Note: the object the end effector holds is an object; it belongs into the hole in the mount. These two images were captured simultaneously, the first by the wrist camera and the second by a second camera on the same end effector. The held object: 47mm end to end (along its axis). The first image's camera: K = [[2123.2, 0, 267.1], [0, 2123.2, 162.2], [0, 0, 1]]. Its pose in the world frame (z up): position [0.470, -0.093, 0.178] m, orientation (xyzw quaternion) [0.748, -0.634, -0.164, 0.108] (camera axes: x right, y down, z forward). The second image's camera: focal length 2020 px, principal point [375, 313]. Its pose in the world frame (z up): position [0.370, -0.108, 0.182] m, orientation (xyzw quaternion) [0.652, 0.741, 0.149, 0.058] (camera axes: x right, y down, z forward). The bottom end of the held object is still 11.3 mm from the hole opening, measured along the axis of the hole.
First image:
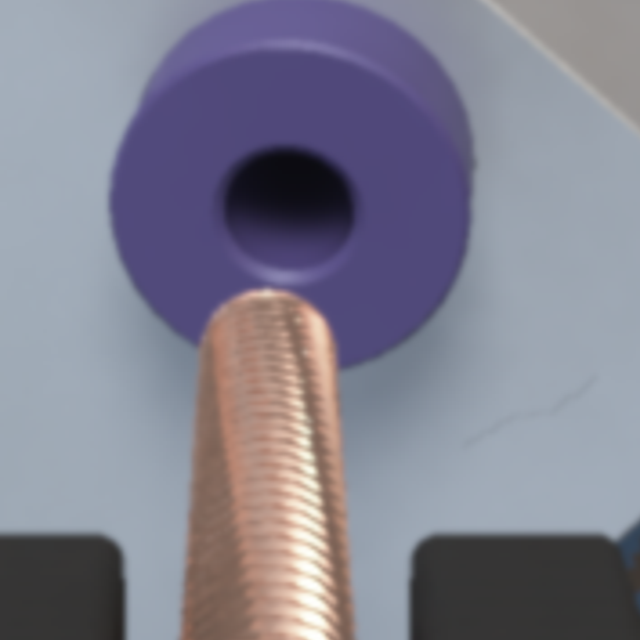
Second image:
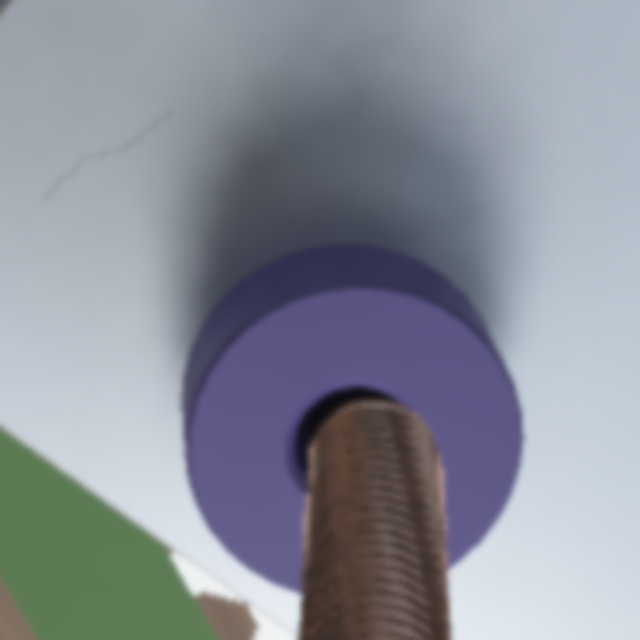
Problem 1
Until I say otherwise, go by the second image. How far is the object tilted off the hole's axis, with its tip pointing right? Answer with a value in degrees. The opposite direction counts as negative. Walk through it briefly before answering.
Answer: Tip at [375, 457]
20 mm back along its center line: [375, 615]
If it were straight, that would be at [417, 600]
The difference has a component of 44.7 px left
At about 19.56 px/mm, that's 44.7 / 19.56 = 2.3 mm
Its rear end leans asin(2.3 / 20) = 7° that way, so its tip points right
Final answer: 7

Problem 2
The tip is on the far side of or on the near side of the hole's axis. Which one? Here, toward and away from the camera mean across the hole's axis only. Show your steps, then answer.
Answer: The second image: tip at [375, 457], hole at [356, 447]
The first image: tip at [267, 349], hole at [287, 215]
Let g be the gap along the axis, d the offset away from the second image's camera, and s the offset to the right in the second image
s ≈ 1.0 mm
In the second image it looks 0.9 mm out along the axis: 0.37 g + 0.93 d - 0.01 s = 0.9
In the first image it looks 7.8 mm out along the axis: 0.4 g - 0.81 d + 0.42 s = 7.8
Solving: g = 11.3 mm, d = -3.5 mm
Final answer: Near side

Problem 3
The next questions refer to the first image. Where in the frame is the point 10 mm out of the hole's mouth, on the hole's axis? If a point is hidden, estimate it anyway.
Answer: [270, 283]

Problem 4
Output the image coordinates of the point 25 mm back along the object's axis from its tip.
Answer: [267, 573]

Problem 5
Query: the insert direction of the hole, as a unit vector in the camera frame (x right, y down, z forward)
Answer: [0.11, -0.37, 0.92]

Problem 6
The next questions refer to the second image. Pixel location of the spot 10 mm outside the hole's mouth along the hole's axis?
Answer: [372, 505]

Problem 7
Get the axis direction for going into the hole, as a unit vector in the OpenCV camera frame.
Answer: [-0.11, -0.30, 0.95]

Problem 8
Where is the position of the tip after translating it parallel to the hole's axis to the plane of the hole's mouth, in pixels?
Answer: [356, 395]

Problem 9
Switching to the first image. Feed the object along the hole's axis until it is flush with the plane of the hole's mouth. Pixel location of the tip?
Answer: [286, 268]
